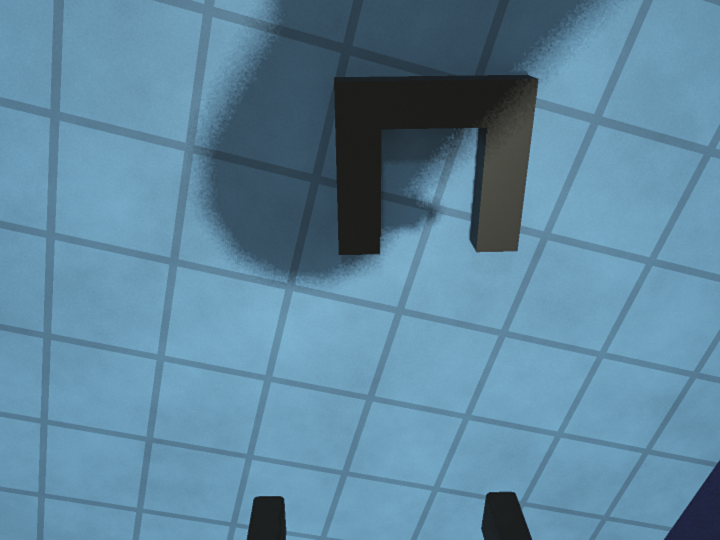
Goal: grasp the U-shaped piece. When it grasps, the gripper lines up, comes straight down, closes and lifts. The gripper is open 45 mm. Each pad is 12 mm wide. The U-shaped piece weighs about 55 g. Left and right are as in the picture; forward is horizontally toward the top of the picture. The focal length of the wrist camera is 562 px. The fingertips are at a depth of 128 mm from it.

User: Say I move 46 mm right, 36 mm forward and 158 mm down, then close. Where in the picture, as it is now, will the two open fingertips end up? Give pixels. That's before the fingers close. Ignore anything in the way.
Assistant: [411, 169] and [509, 169]

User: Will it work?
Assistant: No

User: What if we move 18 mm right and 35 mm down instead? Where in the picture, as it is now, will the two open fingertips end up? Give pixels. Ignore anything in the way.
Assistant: [358, 409] and [514, 407]

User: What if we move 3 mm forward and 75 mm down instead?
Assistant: [303, 328] and [433, 327]

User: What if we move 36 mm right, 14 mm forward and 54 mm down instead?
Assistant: [418, 331] and [564, 330]

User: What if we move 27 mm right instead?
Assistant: [404, 508] and [598, 505]

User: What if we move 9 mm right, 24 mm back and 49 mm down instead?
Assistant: [330, 441] and [468, 438]

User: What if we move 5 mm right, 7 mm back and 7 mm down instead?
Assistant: [308, 509] and [491, 505]
